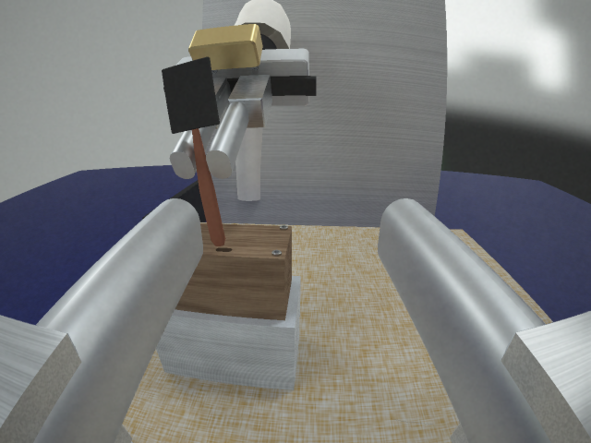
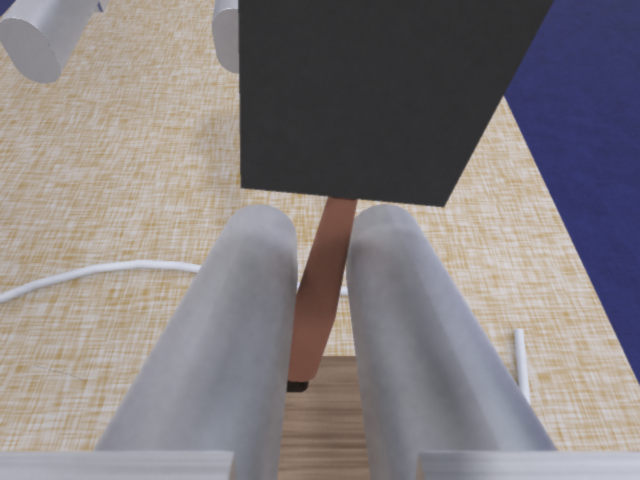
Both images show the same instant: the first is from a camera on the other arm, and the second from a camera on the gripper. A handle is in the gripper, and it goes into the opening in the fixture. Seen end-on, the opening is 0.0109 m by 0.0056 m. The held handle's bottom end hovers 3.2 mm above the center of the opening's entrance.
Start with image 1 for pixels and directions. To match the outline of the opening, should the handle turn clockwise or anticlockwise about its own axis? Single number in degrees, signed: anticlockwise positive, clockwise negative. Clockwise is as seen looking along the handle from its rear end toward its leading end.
0

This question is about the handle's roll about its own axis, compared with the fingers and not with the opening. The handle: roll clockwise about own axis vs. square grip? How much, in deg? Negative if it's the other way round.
0

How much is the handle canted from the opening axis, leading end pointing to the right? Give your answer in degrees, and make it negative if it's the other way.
+7

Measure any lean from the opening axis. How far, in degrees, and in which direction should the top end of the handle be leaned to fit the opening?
7° to the right

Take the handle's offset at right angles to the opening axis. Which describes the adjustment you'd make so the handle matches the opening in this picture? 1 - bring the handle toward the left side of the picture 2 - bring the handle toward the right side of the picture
2

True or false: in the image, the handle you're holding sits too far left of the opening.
True

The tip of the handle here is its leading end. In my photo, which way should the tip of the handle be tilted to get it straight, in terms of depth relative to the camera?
Away from the camera
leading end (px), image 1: (219, 245)
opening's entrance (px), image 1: (223, 249)
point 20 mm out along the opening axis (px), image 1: (221, 220)
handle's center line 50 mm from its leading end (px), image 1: (202, 168)
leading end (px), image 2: (297, 377)
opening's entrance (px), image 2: (289, 382)
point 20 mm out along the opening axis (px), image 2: (285, 354)
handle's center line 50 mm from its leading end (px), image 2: (321, 280)
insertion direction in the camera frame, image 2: [0.00, 0.62, 0.79]
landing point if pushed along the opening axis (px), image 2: (297, 381)
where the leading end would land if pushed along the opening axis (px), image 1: (220, 249)
